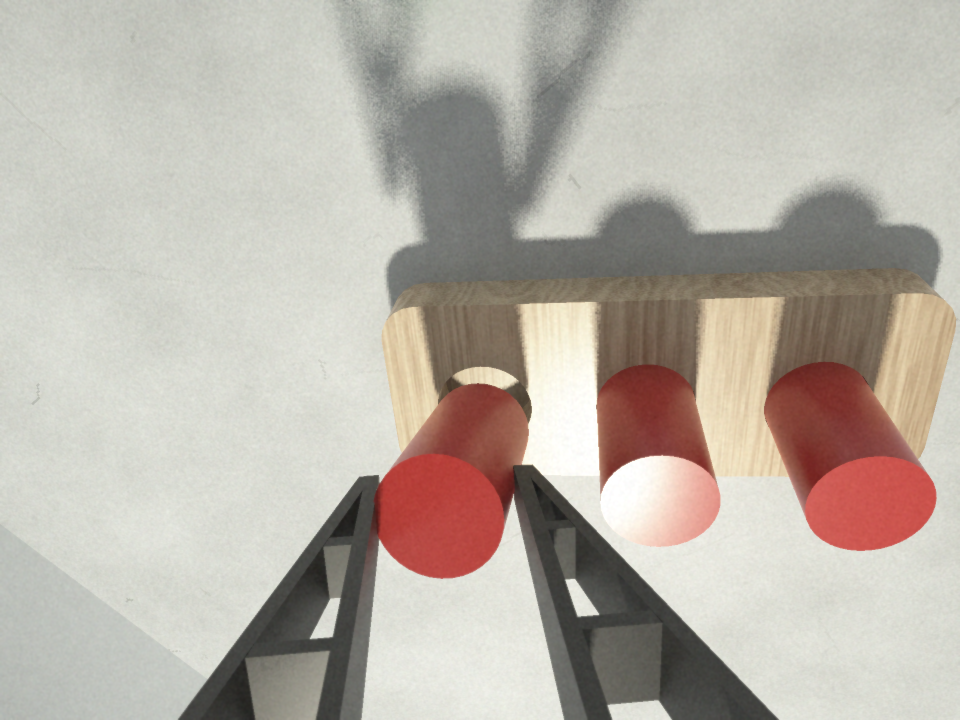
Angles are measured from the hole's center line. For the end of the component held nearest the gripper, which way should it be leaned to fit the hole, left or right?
right
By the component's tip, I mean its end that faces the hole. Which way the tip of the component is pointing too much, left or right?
It points too much to the right.
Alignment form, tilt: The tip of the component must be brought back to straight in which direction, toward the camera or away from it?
The tip must be brought back 16° toward the camera.
